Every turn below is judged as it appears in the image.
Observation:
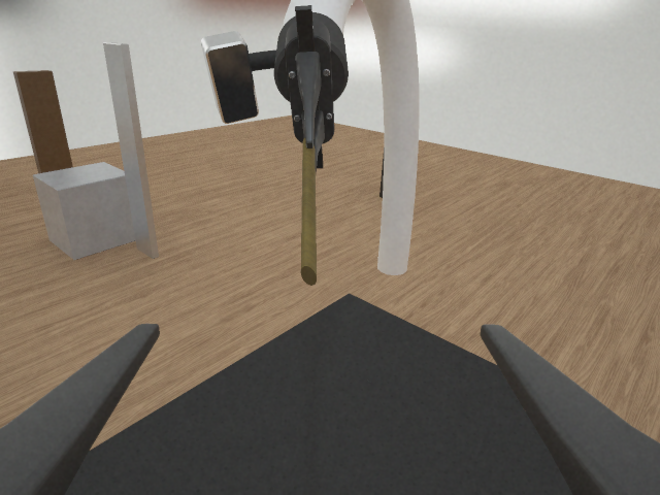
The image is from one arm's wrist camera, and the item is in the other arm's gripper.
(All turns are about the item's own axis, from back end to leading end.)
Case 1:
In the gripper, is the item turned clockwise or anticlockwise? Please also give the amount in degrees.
7° anticlockwise
